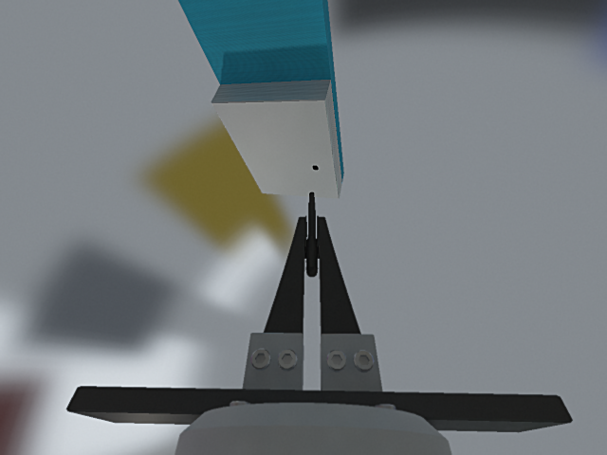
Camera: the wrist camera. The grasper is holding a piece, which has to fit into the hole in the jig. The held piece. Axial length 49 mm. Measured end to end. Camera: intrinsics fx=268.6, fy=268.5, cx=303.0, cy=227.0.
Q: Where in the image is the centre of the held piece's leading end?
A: (311, 194)

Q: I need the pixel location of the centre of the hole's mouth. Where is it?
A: (315, 167)

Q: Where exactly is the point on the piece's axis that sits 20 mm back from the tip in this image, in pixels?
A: (311, 221)

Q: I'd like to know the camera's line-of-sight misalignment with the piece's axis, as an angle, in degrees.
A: 41

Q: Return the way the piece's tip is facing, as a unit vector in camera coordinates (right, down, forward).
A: [0.02, -0.74, 0.67]

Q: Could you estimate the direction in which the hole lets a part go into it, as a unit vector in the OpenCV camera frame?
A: [0.21, -0.88, 0.43]

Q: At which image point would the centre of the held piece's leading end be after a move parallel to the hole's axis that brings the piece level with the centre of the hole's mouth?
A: (318, 167)

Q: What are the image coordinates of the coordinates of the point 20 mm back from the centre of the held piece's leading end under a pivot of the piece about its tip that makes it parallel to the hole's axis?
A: (304, 227)

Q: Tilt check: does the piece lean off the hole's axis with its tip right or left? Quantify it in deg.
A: 9 degrees left

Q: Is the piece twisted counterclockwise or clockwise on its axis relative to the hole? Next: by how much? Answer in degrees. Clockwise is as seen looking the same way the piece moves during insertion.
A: Can't tell exactly from this view: probably between 56 degrees clockwise and 2 degrees clockwise. I'd look again from closer, or from another side.

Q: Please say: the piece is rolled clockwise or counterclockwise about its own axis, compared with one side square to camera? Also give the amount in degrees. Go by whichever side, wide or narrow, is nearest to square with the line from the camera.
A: Hard to tell from this view: somewhere between 29 degrees clockwise and 25 degrees counterclockwise. I'd look again from closer, or from another side.

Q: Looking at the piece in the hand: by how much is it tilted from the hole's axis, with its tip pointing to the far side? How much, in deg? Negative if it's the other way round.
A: 18

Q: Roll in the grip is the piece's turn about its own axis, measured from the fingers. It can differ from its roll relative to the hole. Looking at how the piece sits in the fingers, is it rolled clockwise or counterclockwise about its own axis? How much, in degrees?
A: Can't tell exactly from this view: somewhere between 44 degrees clockwise and 10 degrees counterclockwise. A closer look or another angle would help.
